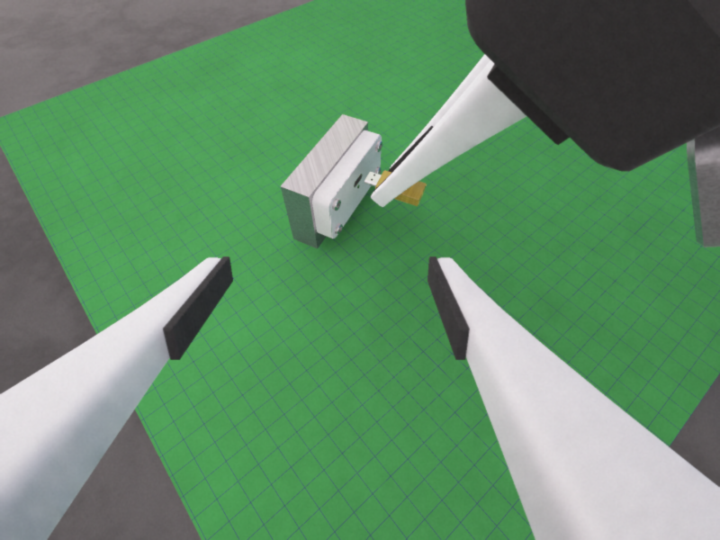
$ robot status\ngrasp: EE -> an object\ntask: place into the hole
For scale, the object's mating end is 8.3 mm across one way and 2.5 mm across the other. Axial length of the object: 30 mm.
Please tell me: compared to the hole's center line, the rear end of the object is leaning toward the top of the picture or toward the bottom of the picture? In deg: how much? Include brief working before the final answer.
Tip at [367, 177]
30 mm back along its center line: [421, 194]
If it were straight, that would be at [420, 195]
The difference has a component of 1.1 px toward the top of the picture
At about 2.01 px/mm, that's 1.1 / 2.01 = 0.5 mm
Its rear end leans asin(0.5 / 30) = 1° that way, so its tip points toward the bottom of the picture
So: 1° up
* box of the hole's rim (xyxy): [354, 174, 361, 186]
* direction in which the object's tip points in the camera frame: [-0.92, -0.34, 0.18]
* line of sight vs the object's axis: 76°
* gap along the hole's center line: 4.9 mm
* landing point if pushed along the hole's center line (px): [358, 174]
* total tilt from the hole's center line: 5°
